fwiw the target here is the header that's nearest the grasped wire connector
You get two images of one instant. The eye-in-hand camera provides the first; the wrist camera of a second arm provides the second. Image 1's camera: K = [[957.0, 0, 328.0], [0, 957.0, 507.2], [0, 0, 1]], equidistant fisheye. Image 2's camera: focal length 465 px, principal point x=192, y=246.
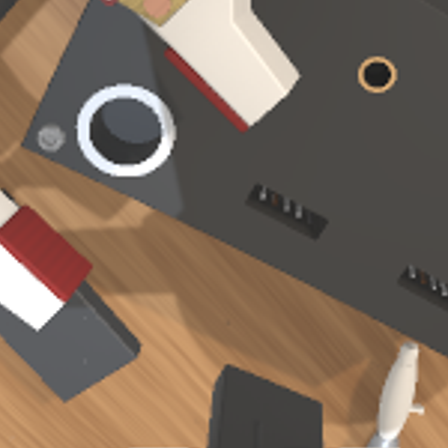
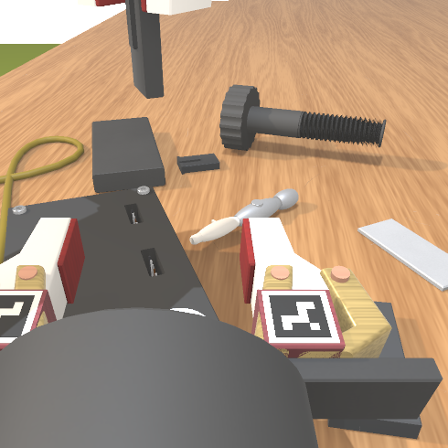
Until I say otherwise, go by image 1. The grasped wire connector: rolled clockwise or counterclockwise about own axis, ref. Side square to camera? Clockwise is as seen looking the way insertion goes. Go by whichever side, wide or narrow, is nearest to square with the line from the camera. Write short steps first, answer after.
Across its tip, its midline runs from x=219, y=373 to x=315, y=413
Square to the camera, that would run from x=214, y=392 to x=321, y=395
So it's rolled about 25° clockwise
Answer: Clockwise

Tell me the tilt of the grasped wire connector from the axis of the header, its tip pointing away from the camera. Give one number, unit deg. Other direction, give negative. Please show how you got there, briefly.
If it were straight, the grasped wire connector would be seen about 36° from end-on
It's seen about 37° from end-on
Its rear end leans 37 - 36 = 1° farther from the camera, so its tip points closer to the camera
Answer: -1

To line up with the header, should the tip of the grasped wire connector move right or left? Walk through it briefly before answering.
Tip at x=268, y=393, header at x=286, y=212
Gap along the axis ≈ 63.9 mm
Pushed straight in, it lands at x=280, y=227
Its miss has a component of 5.2 px left
Scale that way ≈ 4.52 px/mm
Offset = 5.2 / 4.52 = 1.2 mm
Answer: Right

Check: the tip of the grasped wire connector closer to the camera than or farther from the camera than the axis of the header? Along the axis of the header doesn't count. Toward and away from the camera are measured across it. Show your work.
Image 1: tip at x=268, y=393, header at x=286, y=212
Image 2: tip at x=148, y=91, header at x=152, y=261
Let g be the gap along the axis, d the offset away from image 1's camera, and s the offset to the right in image 1
s ≈ -1.2 mm
In image 1 it looks 30.4 mm out along the axis: 0.42 g + 0.91 d + 0.01 s = 30.4
In image 2 it looks 53.0 mm out along the axis: 0.82 g + 0.33 d + 0.47 s = 53.0
Solving: g = 63.7 mm, d = 4.0 mm
Answer: Farther

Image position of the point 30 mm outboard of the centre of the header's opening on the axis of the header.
x=282, y=276

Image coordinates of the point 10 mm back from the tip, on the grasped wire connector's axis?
x=266, y=431

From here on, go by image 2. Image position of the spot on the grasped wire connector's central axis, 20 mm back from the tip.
x=143, y=20

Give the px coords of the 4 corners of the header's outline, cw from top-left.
x=140, y=250, x=154, y=247, x=165, y=273, x=149, y=276

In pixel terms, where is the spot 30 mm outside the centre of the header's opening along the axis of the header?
x=145, y=191

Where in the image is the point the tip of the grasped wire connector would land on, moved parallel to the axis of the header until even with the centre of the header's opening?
x=162, y=258
